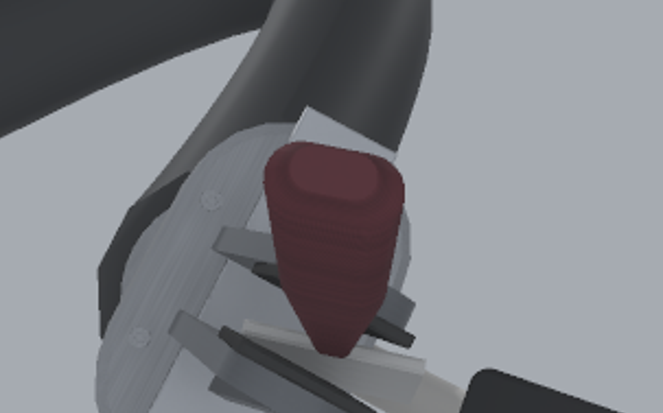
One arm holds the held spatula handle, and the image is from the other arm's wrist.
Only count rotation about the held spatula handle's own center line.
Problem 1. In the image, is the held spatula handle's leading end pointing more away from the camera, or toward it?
Toward
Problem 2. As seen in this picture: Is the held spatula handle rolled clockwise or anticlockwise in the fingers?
Anticlockwise
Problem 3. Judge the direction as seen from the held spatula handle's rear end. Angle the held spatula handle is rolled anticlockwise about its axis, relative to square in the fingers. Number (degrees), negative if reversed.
-16
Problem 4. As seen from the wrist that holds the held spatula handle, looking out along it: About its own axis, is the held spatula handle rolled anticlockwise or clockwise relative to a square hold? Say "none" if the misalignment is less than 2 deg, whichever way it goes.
Clockwise
